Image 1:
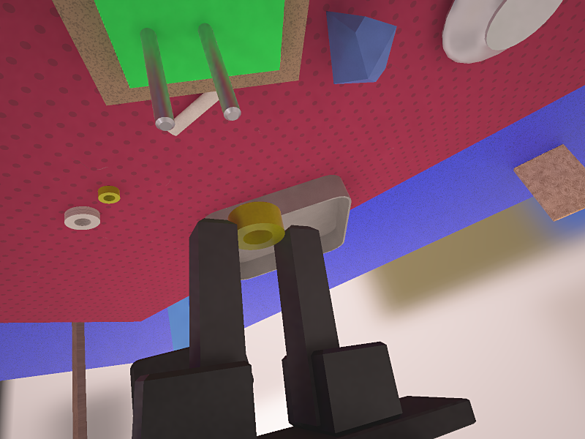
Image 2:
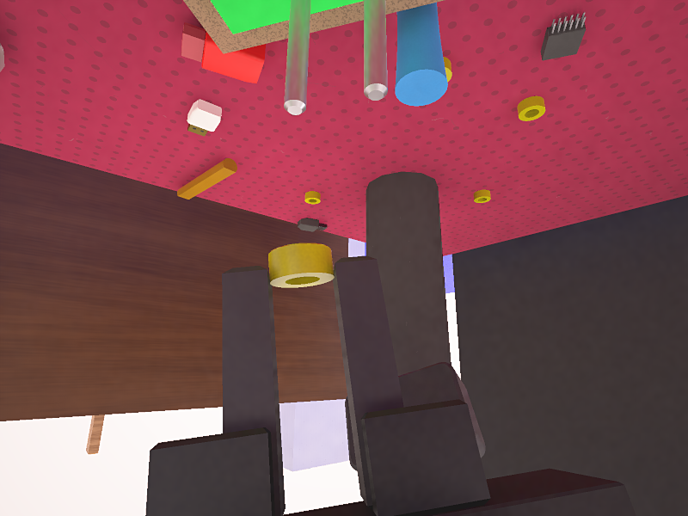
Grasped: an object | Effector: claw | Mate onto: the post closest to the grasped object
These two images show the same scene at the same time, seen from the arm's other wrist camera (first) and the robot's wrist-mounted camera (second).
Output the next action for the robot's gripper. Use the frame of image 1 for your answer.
Tilt the object's rear end 7° right and 4° to the far side, pivoting on its leading end. Move the object 3.2 mm right and 0.9 mm to the far side. Then push it straight on.
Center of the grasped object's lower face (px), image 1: [254, 216]
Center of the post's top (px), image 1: [233, 116]
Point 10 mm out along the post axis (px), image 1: [239, 136]
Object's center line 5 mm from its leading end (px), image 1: [256, 230]
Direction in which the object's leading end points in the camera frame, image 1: [-0.19, -0.85, 0.50]
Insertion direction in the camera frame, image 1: [-0.31, -0.85, 0.43]
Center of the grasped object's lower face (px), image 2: [299, 252]
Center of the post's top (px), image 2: [294, 110]
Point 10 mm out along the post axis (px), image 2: [293, 142]
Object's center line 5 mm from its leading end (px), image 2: [301, 272]
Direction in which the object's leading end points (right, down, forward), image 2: [-0.12, -0.96, 0.26]
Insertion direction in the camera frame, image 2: [0.01, -0.96, 0.27]
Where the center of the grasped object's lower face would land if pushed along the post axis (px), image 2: [306, 109]
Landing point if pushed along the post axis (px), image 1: [223, 116]
